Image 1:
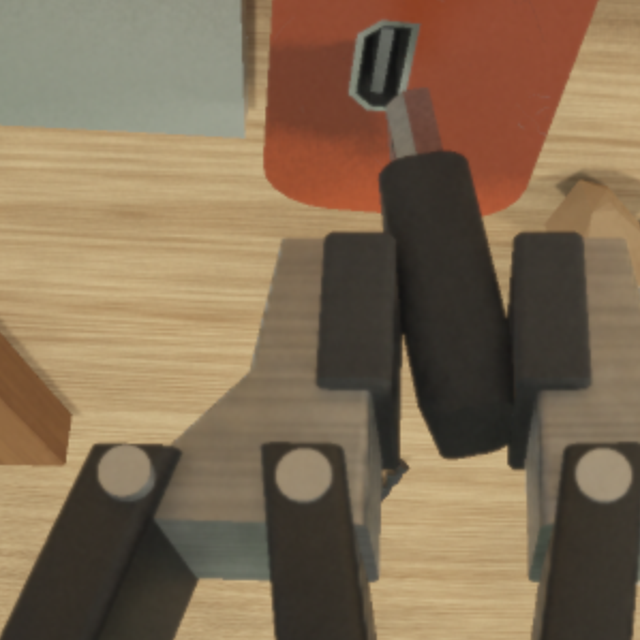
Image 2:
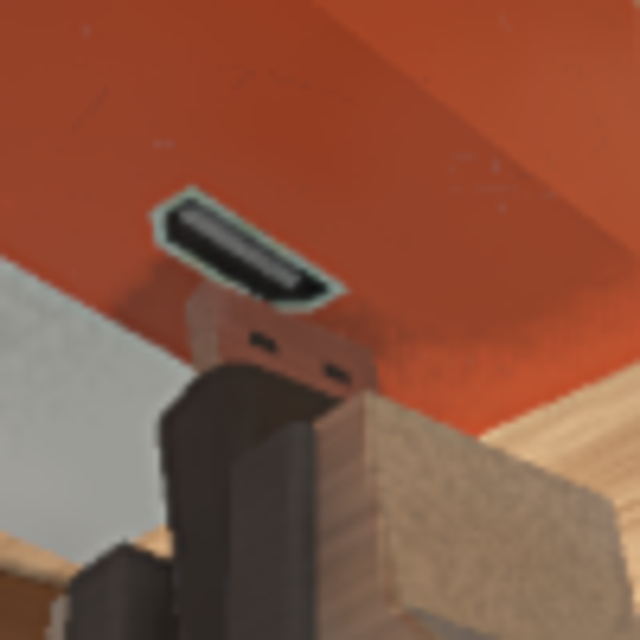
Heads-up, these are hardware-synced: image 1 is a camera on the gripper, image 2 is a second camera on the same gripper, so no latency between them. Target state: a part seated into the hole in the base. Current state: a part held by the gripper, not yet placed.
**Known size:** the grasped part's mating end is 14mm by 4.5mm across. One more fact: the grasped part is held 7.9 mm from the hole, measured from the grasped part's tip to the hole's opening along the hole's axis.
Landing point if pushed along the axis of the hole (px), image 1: [409, 70]
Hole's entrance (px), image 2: [240, 257]
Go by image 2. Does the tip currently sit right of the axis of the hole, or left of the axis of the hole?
Right
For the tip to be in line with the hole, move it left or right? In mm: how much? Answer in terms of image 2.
Left, 2.3 mm
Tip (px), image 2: [272, 332]
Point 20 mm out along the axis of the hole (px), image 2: [234, 500]
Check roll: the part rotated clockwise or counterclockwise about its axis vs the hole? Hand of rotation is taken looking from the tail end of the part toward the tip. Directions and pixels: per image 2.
Counterclockwise
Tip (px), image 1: [408, 127]
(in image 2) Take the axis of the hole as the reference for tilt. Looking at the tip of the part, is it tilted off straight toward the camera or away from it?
Away
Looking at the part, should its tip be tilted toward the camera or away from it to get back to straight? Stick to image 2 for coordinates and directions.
toward
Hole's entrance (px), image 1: [381, 67]
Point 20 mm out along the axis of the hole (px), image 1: [375, 220]
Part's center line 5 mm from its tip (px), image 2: [281, 386]
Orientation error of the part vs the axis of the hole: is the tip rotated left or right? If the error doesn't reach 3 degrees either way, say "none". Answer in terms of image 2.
Left
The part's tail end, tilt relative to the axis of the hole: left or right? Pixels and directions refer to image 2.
Right
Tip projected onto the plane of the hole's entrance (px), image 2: [273, 239]
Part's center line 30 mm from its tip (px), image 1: [464, 381]
